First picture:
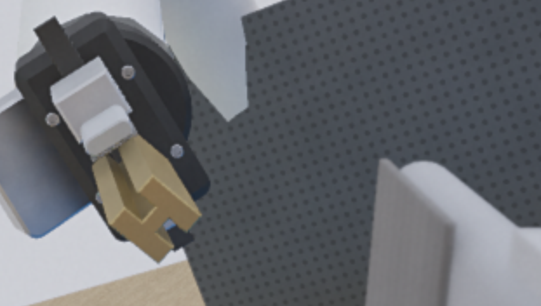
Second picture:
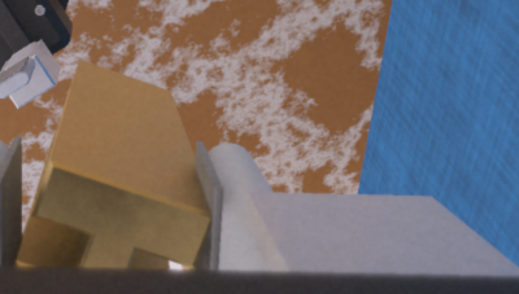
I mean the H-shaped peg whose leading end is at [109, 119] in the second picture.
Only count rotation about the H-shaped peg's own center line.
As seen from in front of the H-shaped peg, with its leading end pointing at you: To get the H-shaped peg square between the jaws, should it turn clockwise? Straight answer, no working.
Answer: yes
